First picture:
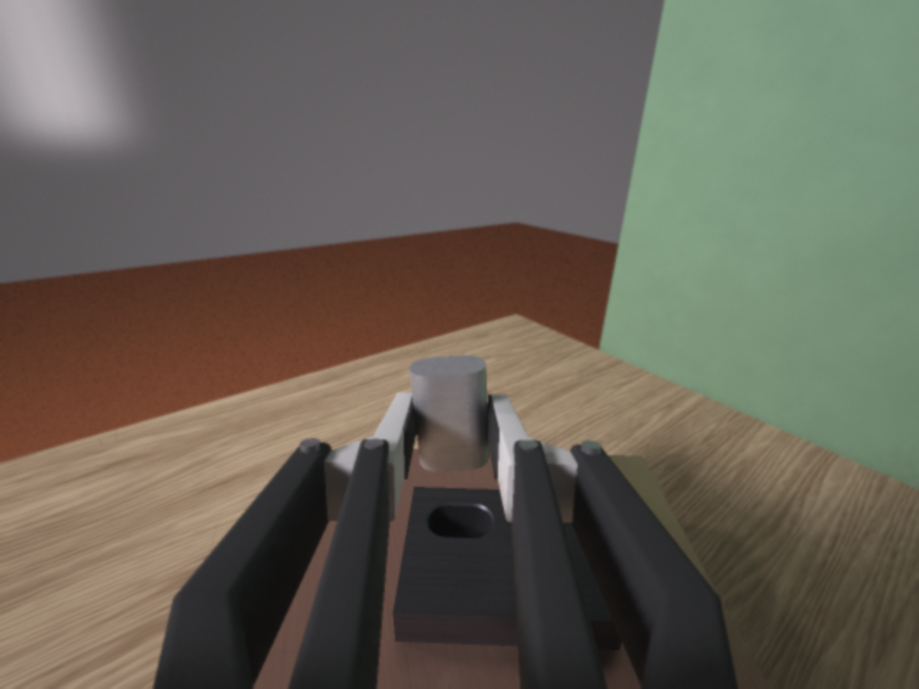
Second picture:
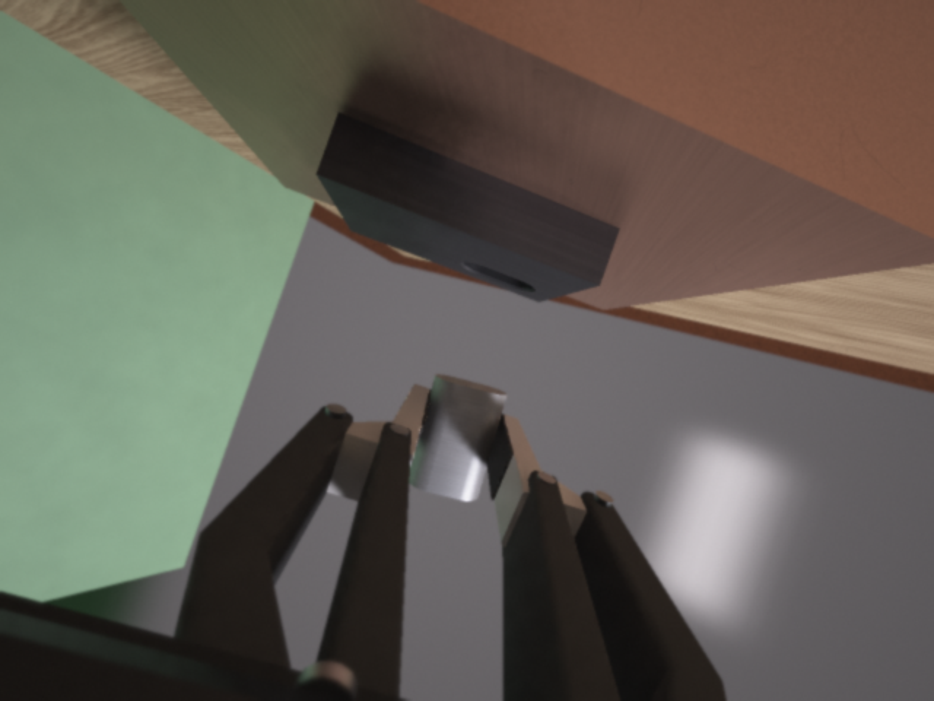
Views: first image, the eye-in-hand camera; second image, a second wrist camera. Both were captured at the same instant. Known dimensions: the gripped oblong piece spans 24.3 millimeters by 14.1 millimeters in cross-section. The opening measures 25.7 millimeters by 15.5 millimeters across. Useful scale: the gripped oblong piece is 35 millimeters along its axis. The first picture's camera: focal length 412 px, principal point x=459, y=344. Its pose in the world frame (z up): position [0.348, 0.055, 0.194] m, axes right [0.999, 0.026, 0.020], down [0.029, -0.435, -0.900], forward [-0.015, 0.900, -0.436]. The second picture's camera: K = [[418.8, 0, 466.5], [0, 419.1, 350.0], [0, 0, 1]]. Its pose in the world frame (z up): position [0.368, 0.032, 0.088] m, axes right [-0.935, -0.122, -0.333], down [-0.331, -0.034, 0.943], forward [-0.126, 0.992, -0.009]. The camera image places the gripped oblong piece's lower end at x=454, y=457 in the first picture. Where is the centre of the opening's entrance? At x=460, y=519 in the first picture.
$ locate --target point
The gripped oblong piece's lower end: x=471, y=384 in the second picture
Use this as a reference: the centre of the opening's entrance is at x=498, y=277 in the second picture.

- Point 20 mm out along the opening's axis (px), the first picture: x=461, y=481
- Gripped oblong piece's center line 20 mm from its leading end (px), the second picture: x=455, y=442
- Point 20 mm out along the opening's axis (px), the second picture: x=478, y=332
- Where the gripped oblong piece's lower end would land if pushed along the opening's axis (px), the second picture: x=508, y=277
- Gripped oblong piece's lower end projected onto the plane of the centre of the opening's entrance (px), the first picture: x=453, y=532
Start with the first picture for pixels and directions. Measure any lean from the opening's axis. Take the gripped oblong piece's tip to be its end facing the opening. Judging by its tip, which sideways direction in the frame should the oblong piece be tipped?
Left
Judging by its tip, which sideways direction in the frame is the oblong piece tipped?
Right
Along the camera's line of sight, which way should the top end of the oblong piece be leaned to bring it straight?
Toward the camera
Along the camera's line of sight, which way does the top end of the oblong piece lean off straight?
Away from the camera
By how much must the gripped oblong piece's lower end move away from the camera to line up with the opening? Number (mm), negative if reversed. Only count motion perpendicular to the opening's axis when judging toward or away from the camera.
6.0
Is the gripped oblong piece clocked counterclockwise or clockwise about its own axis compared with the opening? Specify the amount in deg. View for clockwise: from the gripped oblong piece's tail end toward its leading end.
2° counterclockwise
